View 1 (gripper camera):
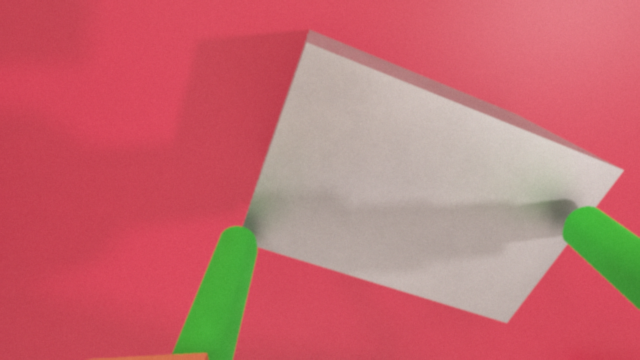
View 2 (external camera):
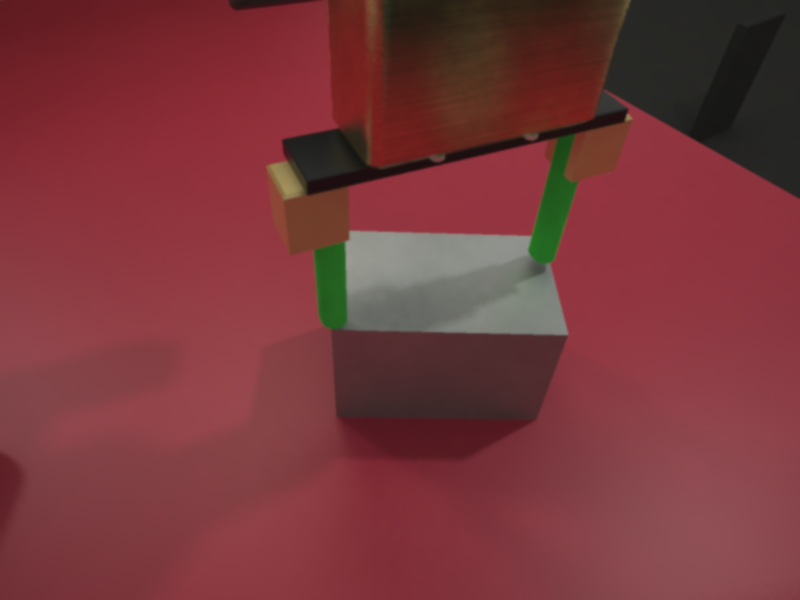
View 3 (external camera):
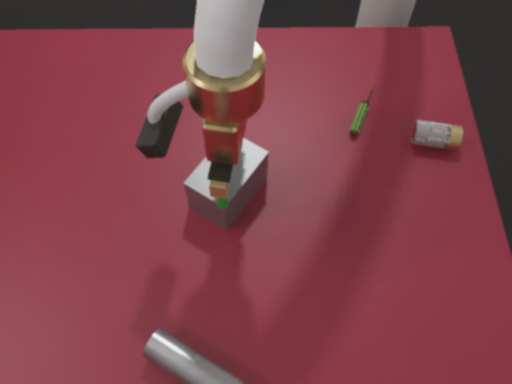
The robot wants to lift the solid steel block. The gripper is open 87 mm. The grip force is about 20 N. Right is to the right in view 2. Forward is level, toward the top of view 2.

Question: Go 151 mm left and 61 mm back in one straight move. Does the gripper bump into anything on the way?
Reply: No.
